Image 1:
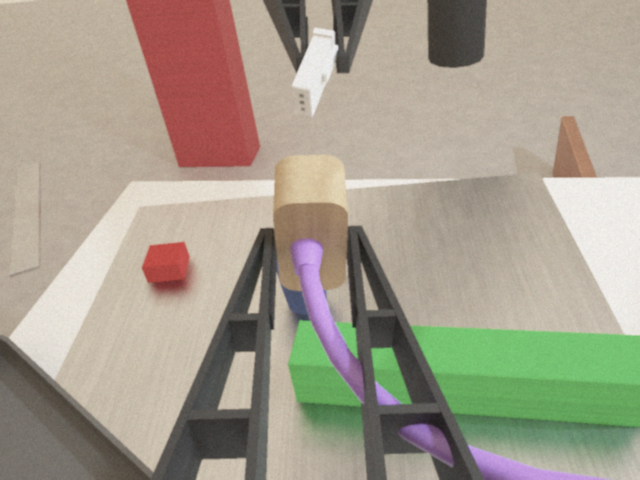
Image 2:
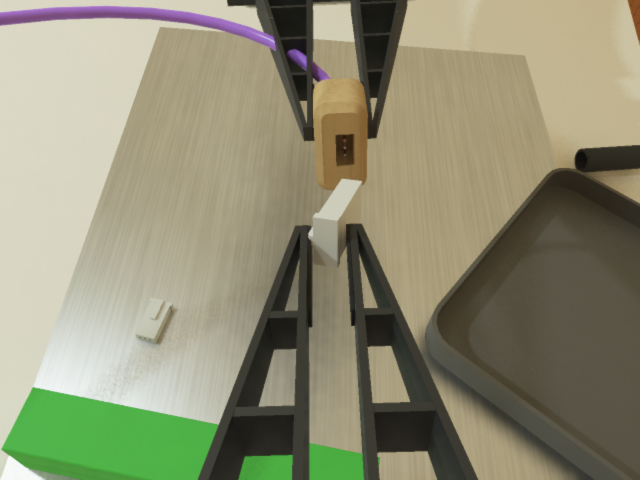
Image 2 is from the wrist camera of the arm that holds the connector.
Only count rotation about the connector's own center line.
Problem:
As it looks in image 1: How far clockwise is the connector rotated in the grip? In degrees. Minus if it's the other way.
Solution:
-1.7
